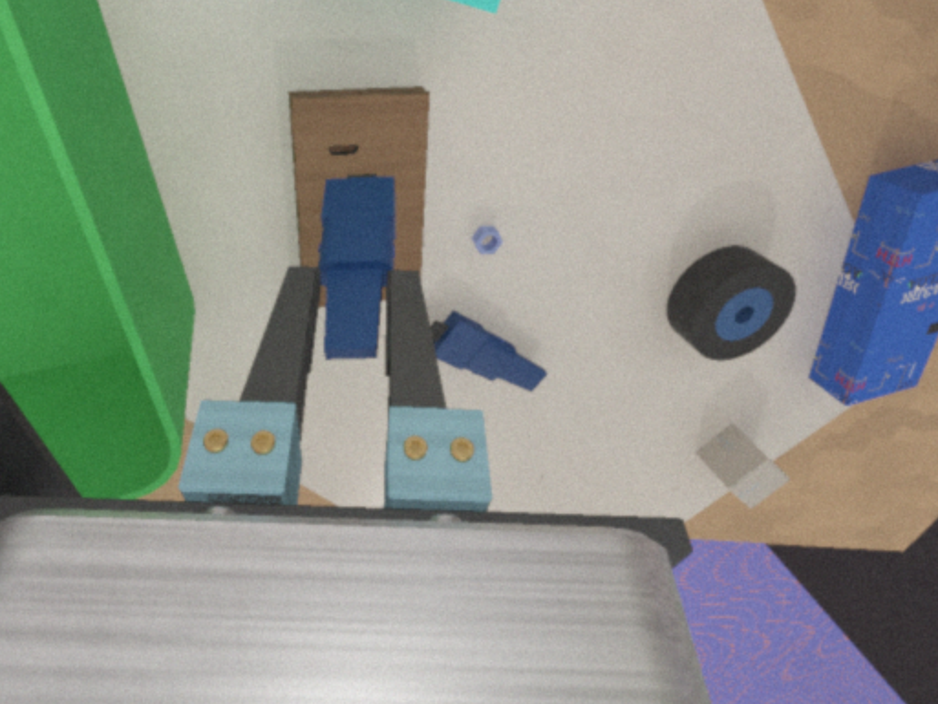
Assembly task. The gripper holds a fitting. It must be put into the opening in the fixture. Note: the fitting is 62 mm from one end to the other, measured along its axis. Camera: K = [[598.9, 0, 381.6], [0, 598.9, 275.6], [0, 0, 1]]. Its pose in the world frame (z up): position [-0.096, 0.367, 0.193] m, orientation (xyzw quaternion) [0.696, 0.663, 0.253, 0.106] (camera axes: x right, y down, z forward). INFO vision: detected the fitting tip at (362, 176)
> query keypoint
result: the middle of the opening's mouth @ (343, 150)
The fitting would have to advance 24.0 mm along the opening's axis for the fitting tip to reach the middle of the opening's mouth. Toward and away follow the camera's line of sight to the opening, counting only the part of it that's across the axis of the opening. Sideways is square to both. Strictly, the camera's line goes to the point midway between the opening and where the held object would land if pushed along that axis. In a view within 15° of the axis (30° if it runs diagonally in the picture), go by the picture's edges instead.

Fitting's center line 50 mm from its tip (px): (353, 312)
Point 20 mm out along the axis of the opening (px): (354, 171)
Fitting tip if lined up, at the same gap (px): (356, 176)
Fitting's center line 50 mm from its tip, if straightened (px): (405, 257)
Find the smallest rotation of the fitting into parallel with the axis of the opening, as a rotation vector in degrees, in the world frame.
[-13, -17, 0]
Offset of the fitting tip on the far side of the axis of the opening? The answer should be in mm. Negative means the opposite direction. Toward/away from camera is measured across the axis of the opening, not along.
+0.9
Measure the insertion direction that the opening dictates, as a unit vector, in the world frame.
[0.00, 0.00, -1.00]
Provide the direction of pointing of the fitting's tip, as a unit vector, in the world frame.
[-0.30, 0.22, -0.93]
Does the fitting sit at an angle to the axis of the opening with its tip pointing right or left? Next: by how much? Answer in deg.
Right, 19 deg
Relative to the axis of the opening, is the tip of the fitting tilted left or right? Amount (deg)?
Right, 19 deg
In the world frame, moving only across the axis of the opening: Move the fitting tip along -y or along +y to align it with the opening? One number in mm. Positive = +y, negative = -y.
-1.5
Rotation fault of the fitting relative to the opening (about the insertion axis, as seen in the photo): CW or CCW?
CCW
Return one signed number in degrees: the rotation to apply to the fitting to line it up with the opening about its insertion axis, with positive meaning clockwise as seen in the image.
6
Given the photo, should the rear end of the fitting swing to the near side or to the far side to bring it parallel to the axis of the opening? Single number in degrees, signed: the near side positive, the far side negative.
+11
